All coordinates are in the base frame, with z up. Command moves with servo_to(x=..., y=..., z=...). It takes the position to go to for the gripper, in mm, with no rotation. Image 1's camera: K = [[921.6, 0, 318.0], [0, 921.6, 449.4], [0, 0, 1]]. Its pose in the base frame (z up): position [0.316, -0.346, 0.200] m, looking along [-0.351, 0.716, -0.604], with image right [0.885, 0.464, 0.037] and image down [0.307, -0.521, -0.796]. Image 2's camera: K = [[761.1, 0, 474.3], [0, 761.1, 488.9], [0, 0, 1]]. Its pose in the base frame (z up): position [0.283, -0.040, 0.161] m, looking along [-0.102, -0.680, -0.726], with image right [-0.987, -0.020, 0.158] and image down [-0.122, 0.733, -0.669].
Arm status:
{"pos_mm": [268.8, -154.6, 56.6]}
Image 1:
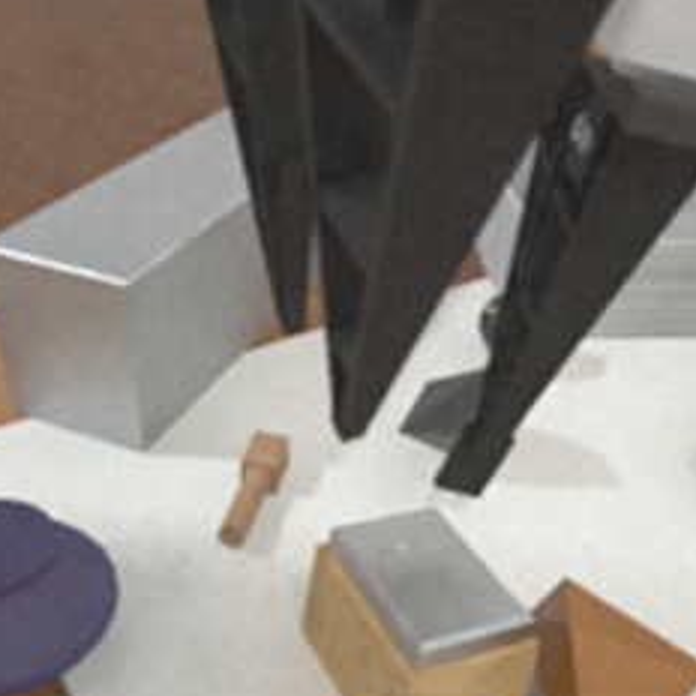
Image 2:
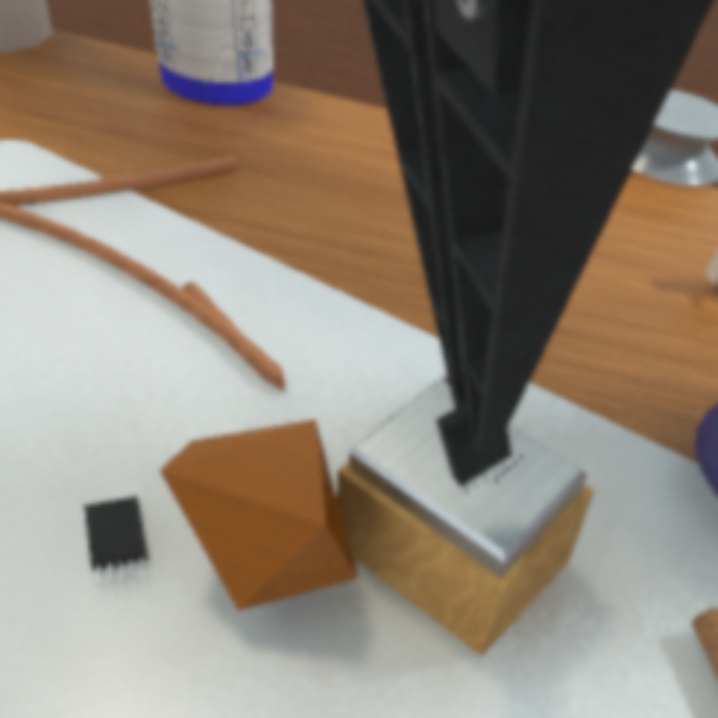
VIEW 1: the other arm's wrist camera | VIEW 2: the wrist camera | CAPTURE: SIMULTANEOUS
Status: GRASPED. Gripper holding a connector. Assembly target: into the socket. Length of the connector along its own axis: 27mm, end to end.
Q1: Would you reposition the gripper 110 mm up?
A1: servo_to(x=268.8, y=-154.6, z=166.6)
